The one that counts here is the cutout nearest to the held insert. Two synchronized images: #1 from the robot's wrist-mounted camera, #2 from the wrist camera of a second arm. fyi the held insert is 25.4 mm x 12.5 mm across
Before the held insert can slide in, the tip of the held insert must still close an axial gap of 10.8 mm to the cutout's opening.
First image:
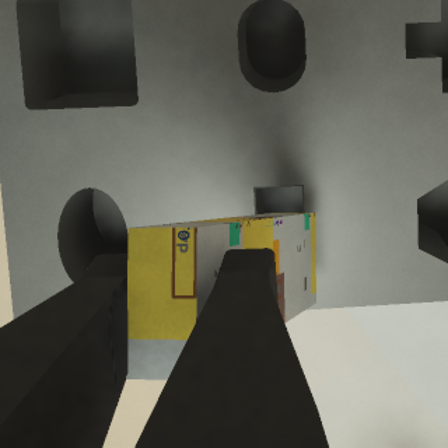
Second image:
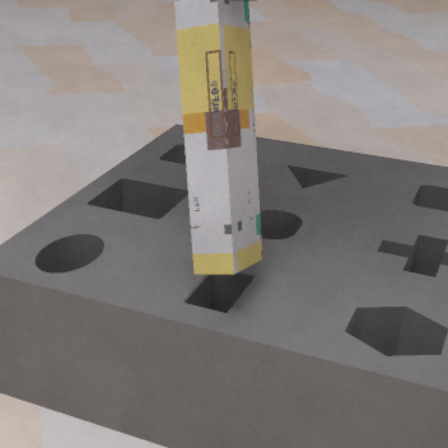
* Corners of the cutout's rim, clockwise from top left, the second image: [215, 266], [254, 275], [226, 312], [183, 301]
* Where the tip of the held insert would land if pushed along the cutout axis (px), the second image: [226, 297]
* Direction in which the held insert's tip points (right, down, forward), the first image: [0.16, 0.10, 0.98]
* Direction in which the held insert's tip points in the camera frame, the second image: [0.09, 0.97, 0.22]
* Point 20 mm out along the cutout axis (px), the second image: [225, 230]
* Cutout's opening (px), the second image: [220, 288]
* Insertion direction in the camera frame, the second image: [-0.01, 0.85, 0.52]
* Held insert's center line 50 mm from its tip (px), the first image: [240, 276]
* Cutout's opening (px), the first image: [280, 231]
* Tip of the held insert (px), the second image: [229, 266]

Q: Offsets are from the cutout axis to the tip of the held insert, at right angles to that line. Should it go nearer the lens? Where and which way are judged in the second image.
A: No
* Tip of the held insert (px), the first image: [294, 257]

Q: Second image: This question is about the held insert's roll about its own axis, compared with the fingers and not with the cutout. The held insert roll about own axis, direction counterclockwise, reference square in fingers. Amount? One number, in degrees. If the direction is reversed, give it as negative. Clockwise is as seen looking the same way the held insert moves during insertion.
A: -1

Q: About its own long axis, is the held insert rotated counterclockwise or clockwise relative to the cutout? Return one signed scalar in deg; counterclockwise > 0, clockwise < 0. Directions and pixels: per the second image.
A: -1
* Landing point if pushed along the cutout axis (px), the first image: [294, 246]
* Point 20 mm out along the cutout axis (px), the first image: [279, 252]

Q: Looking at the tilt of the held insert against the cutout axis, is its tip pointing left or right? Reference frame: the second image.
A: Right

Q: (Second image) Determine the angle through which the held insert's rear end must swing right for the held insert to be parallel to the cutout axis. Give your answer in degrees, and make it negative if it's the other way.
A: 8

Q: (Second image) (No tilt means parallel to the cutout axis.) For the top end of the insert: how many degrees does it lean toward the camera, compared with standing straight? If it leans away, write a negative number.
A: -18°

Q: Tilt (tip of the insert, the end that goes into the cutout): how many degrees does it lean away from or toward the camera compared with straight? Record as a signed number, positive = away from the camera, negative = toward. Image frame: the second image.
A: -18°

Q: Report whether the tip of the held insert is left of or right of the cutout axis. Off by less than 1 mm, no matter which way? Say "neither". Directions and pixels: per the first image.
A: Right

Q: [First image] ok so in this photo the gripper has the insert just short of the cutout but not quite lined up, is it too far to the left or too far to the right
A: too far to the right
